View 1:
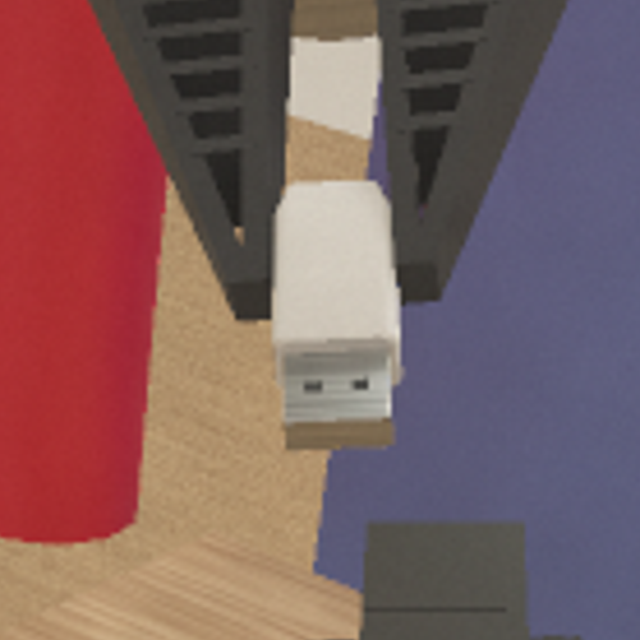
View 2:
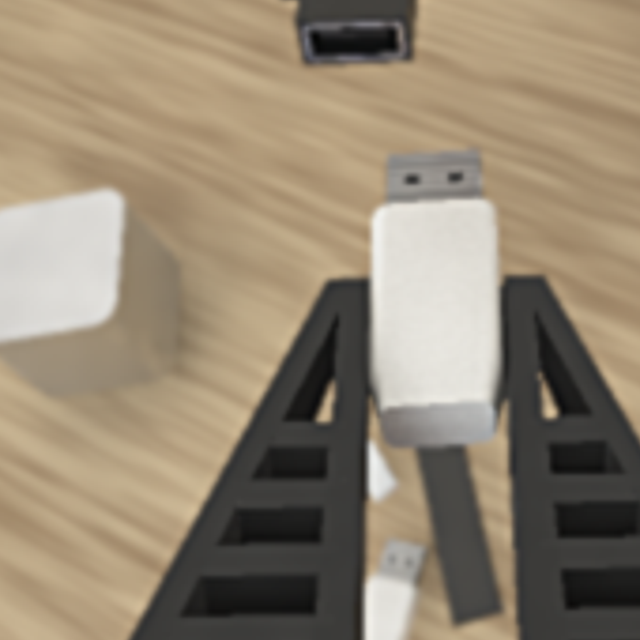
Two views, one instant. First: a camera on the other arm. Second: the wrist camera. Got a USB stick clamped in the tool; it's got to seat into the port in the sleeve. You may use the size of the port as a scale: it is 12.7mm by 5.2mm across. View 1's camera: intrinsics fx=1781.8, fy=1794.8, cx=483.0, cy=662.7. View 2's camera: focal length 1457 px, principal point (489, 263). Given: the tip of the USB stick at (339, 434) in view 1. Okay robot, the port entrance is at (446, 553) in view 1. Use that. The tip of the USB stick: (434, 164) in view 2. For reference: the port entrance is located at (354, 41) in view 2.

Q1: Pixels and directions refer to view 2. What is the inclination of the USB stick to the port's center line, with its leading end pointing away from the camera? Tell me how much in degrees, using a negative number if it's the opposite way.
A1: 5

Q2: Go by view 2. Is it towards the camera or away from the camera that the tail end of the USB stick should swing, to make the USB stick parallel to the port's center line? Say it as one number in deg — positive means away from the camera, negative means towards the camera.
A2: 5

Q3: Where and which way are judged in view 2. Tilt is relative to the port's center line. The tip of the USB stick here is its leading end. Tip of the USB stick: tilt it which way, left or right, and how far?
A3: 2° to the right

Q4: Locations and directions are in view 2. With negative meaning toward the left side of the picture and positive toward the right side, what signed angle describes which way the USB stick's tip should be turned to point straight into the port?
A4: +2°

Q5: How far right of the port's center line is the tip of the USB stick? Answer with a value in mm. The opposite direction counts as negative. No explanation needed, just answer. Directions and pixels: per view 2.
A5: 12.3
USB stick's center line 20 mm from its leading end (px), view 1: (336, 323)
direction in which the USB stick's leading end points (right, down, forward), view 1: [0.07, 0.74, -0.67]
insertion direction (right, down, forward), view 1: [0.01, 0.69, -0.73]
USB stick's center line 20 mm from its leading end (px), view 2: (436, 269)
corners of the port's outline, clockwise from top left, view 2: (306, 28), (397, 24), (401, 54), (312, 58)
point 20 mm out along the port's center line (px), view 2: (341, 138)
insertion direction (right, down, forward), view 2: [0.02, -0.73, 0.68]
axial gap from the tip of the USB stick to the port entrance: 23.2 mm
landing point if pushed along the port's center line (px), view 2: (442, 50)
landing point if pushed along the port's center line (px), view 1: (327, 572)
